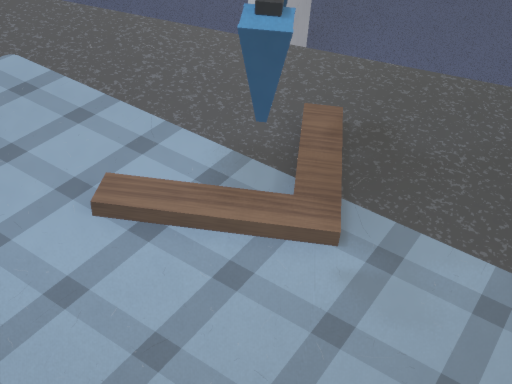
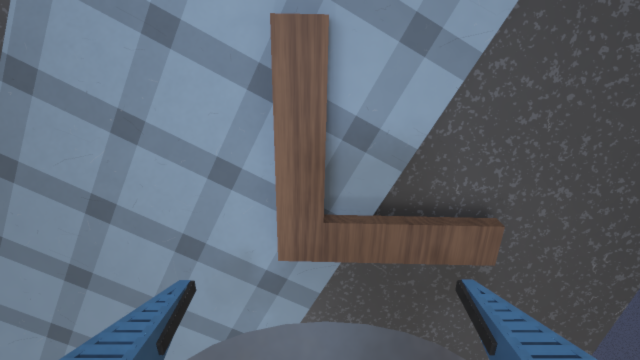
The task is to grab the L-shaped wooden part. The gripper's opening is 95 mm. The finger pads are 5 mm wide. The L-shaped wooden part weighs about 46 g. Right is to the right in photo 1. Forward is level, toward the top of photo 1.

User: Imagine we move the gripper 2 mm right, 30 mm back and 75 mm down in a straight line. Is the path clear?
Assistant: Yes.
